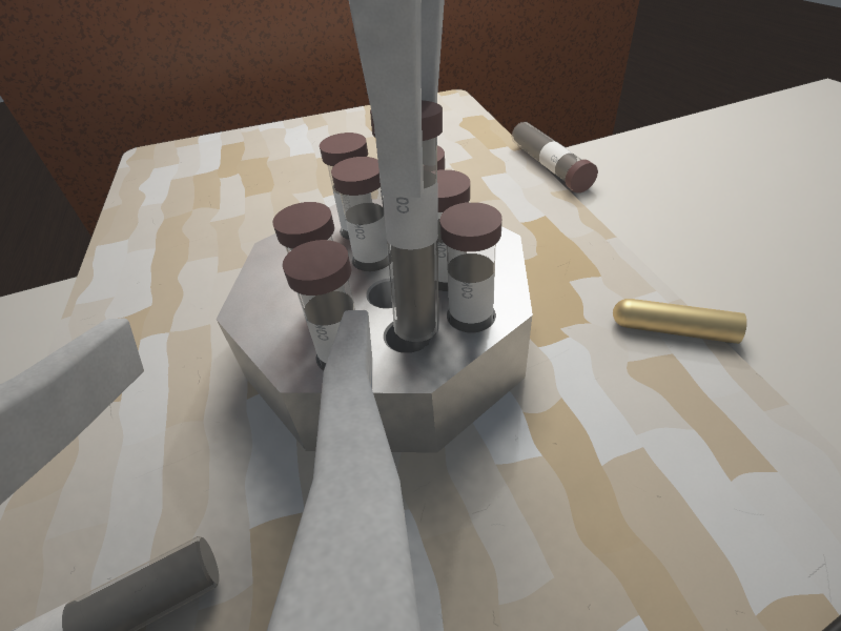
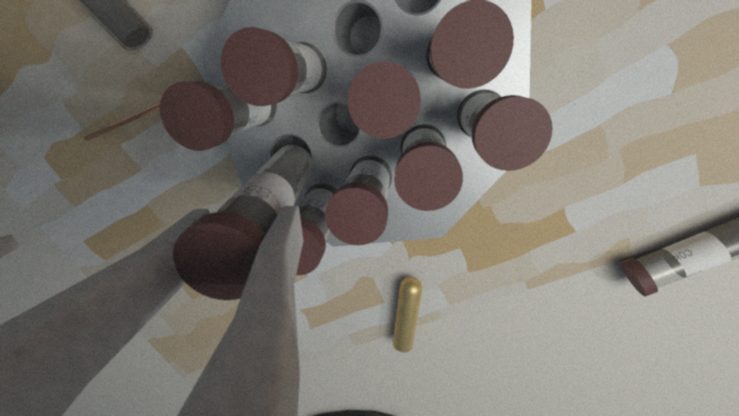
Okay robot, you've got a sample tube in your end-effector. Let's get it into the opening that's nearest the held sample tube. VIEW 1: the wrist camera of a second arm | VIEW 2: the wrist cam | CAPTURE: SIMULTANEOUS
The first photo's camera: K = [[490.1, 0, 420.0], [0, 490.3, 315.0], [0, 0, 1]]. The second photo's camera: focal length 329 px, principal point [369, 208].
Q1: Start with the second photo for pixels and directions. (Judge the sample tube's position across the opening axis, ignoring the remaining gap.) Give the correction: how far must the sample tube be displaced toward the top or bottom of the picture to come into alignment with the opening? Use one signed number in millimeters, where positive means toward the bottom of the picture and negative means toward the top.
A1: -3.6 mm

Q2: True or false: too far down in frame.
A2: True

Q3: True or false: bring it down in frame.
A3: False

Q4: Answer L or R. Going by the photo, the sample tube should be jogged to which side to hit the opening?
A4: L

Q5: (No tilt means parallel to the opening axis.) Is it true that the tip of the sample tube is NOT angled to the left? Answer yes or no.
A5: no

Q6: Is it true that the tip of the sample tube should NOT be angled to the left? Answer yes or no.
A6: yes

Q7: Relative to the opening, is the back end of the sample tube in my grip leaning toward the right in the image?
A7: Yes
